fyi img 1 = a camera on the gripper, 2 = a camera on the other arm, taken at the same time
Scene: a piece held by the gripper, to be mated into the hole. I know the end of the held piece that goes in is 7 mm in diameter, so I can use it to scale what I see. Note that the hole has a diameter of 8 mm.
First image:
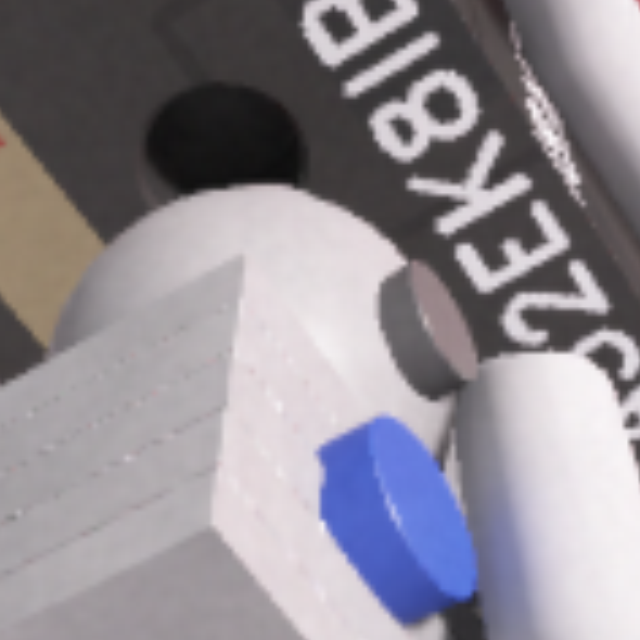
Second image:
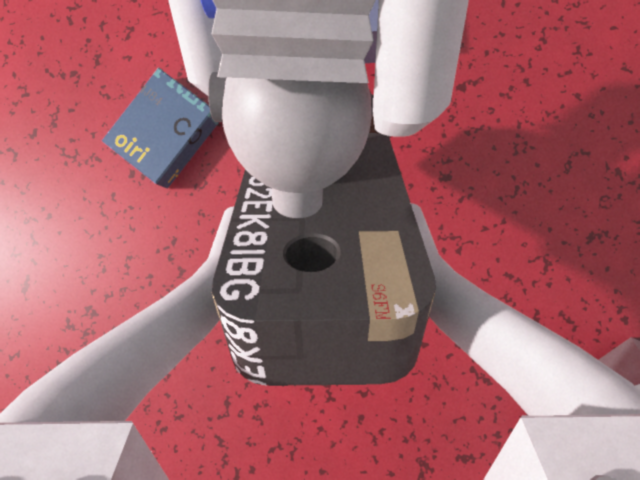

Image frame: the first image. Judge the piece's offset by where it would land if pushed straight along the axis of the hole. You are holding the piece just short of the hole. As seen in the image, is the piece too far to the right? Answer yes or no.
Yes

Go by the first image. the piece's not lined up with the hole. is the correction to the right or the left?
to the left

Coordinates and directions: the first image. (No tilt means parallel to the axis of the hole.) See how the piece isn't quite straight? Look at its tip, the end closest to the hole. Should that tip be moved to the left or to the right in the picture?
Left

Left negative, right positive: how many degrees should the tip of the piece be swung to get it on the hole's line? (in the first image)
-4°
